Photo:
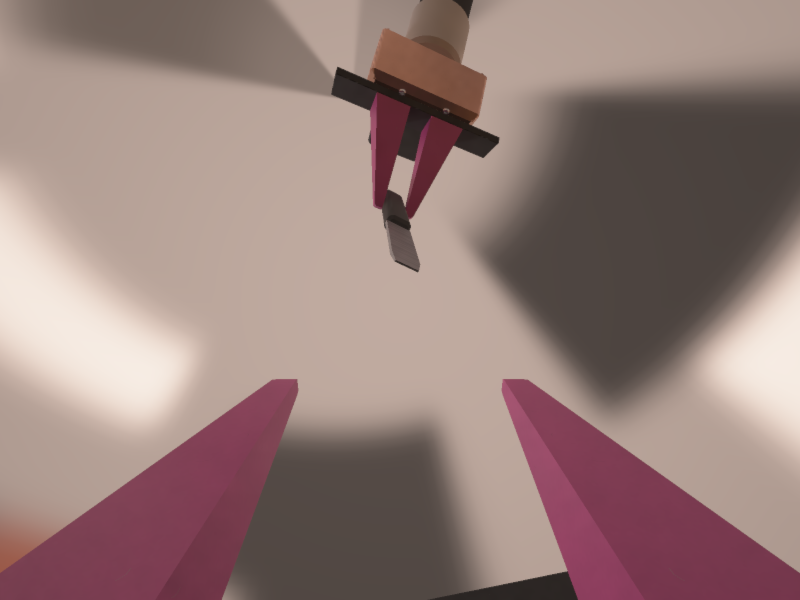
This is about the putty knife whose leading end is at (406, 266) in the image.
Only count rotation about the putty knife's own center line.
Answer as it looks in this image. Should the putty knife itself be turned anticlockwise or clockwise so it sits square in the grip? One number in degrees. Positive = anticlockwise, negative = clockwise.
8

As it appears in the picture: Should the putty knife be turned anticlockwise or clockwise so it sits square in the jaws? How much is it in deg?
Anticlockwise, 8°

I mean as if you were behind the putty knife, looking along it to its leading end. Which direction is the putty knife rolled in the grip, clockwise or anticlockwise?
Anticlockwise

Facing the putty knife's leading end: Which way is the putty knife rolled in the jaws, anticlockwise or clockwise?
Clockwise
